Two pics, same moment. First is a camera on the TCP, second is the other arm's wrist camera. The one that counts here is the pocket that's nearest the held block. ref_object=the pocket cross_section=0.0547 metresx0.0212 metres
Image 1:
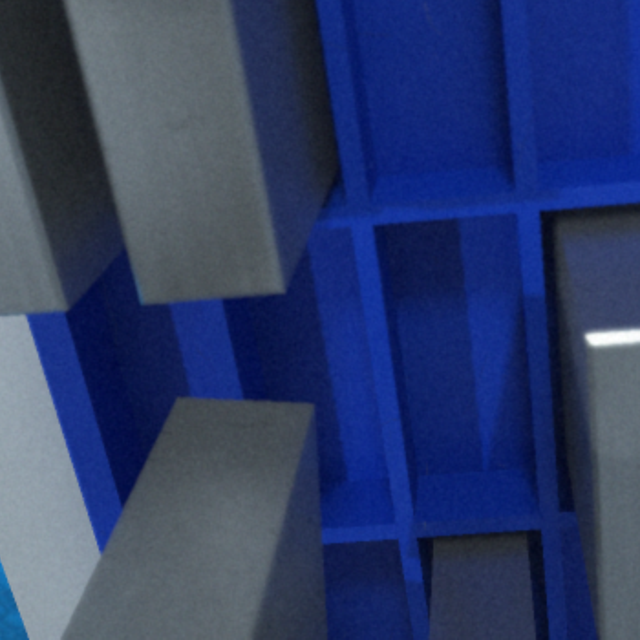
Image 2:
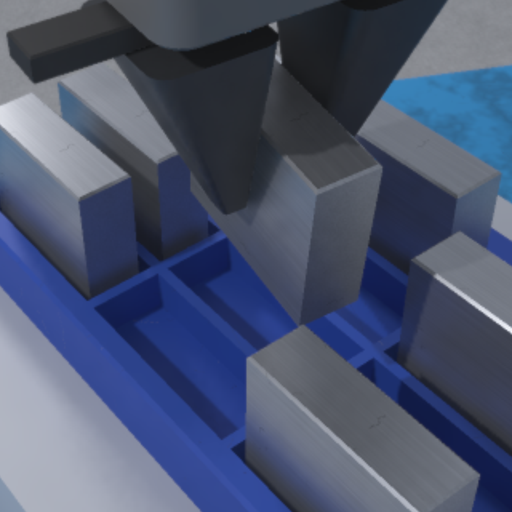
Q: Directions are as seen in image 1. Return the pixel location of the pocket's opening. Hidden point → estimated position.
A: (308, 391)
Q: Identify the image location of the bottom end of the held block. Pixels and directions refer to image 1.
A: (262, 544)
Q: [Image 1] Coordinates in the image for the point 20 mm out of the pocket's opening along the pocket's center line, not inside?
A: (283, 474)
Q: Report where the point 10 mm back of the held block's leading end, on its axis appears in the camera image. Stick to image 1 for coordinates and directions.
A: (243, 611)
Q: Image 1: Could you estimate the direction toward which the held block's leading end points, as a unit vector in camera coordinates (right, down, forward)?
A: [0.04, -0.46, 0.89]
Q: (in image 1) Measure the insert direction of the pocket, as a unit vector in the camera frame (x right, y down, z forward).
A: [0.01, -0.36, 0.93]
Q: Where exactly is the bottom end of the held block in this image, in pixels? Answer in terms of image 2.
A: (269, 244)
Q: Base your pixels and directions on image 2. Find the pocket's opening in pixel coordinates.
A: (261, 307)
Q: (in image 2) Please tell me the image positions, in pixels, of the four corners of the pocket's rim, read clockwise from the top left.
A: (167, 268), (227, 236), (364, 349), (300, 390)
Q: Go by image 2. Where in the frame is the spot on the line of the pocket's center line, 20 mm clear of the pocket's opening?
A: (262, 251)
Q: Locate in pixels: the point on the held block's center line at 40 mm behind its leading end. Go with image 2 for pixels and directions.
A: (280, 121)
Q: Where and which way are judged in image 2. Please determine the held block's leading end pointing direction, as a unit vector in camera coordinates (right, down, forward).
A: [0.02, 0.69, 0.73]
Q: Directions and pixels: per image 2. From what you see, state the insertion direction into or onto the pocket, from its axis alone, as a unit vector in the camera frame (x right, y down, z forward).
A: [0.06, 0.76, 0.65]
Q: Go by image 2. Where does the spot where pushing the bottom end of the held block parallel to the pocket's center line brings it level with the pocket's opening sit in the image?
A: (267, 322)
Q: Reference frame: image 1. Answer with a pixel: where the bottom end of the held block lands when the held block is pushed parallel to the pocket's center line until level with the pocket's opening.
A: (299, 419)
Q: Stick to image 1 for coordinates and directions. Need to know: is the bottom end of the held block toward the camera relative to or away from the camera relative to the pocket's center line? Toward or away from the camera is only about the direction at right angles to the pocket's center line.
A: Away
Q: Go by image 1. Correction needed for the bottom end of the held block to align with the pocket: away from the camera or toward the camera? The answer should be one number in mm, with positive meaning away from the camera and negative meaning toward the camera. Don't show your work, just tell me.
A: -6
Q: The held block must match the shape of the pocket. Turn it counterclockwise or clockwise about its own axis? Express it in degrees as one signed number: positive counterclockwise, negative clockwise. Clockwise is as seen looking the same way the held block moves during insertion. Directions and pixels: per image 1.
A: 7
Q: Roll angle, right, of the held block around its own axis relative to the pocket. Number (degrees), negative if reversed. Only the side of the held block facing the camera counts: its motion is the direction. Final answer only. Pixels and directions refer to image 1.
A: 7
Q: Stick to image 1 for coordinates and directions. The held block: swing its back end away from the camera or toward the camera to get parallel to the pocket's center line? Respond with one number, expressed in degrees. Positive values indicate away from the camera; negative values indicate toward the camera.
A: -7
